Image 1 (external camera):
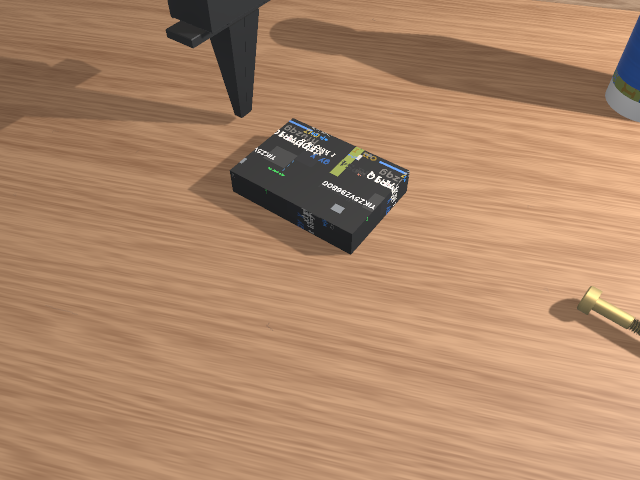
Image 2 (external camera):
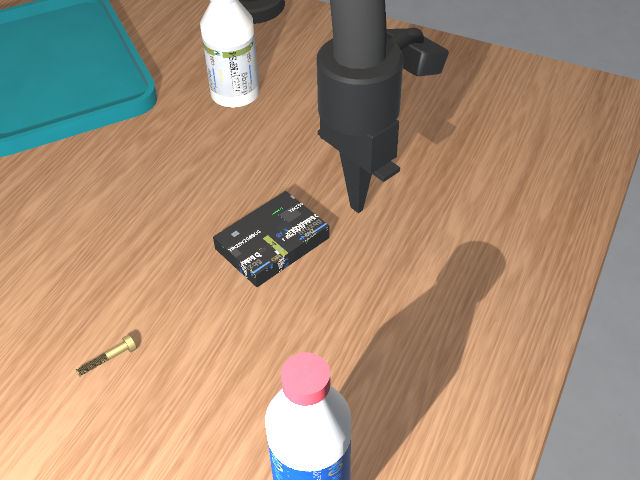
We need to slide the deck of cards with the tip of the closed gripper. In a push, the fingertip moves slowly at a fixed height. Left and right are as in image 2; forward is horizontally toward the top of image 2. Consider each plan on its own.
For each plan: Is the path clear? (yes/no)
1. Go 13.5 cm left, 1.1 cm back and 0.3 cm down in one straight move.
no
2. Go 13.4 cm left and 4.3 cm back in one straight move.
no
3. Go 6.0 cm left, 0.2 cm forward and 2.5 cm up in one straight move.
yes
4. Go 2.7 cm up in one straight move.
yes
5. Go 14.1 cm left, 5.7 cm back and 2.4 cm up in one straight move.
no
